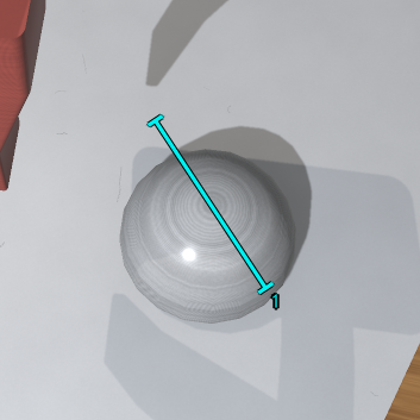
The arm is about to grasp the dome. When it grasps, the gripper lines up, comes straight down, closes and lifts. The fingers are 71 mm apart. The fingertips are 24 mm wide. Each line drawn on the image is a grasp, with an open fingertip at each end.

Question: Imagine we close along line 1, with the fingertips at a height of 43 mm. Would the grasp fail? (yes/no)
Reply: yes
